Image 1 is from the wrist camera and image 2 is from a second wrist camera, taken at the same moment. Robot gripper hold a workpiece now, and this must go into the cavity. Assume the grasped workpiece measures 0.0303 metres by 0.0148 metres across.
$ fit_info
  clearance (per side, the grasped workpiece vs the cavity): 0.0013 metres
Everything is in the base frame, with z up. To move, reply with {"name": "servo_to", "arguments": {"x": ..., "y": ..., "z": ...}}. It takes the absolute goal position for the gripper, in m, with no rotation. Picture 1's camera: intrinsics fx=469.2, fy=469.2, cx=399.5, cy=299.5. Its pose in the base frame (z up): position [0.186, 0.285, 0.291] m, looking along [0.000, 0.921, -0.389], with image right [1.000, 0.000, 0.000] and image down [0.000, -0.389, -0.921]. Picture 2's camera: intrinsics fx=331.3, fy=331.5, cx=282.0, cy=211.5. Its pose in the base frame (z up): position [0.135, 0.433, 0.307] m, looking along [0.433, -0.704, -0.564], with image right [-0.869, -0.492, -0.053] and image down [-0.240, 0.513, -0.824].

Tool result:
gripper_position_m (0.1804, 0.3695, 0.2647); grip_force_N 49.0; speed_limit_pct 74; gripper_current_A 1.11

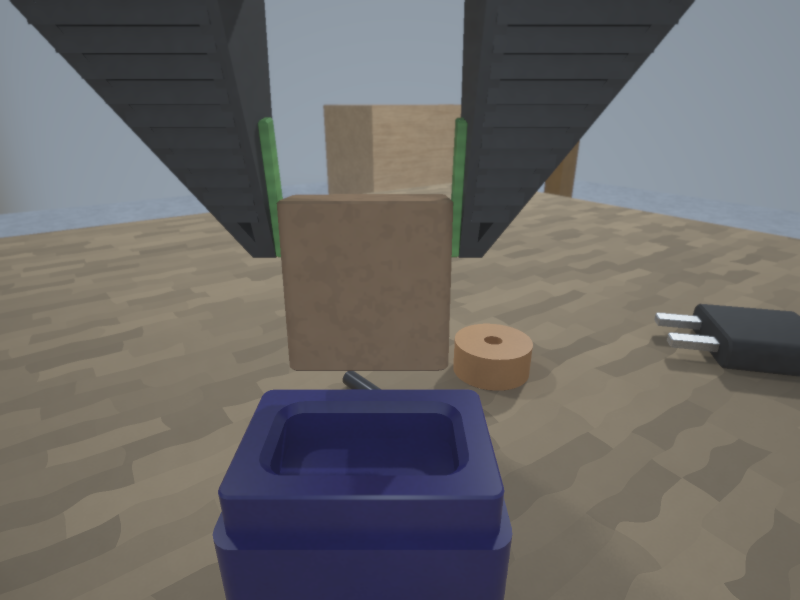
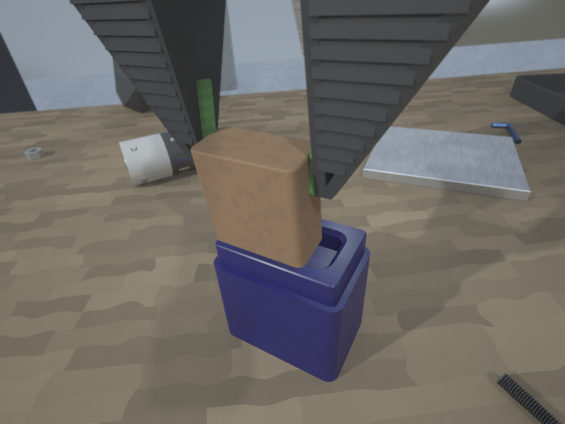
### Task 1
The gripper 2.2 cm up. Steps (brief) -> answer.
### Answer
Now at (0.1804, 0.3695, 0.2647)
Move by (0.0000, 0.0000, 0.0220)
x: 0.1804 + 0.0000 = 0.1804
y: 0.3695 + 0.0000 = 0.3695
z: 0.2647 + 0.0220 = 0.2867
=> {"name": "servo_to", "arguments": {"x": 0.1804, "y": 0.3695, "z": 0.2867}}
